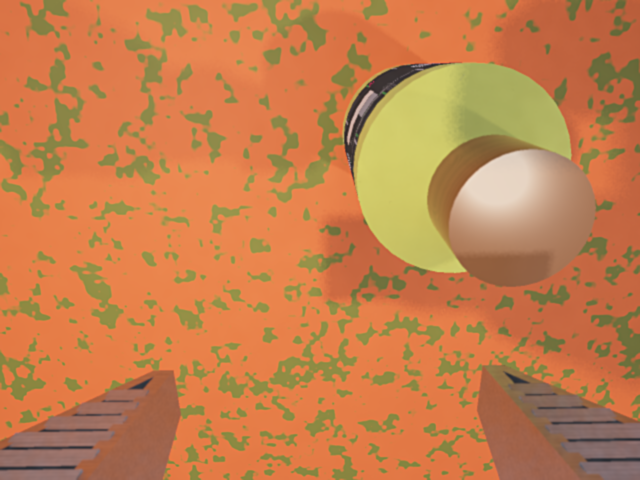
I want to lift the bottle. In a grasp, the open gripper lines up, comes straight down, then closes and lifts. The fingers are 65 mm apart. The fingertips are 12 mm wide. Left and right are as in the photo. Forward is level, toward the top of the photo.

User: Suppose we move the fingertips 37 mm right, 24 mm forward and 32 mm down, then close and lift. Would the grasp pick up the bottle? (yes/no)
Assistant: yes

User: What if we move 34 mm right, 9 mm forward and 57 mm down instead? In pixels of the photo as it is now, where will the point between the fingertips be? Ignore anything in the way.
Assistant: (431, 251)
